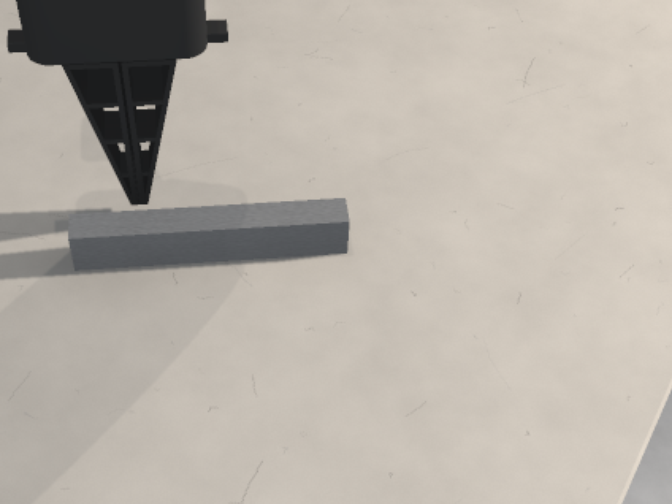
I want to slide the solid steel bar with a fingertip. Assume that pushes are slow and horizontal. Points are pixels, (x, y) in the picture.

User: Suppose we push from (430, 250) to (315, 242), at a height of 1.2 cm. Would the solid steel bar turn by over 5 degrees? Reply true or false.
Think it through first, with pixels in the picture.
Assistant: In the picture, it goes mostly left.
The center of mass is at (210, 234).
The push's line passes through the center of mass.
Pushing left, through the center of mass, slides it with almost no turn.
Answer: false
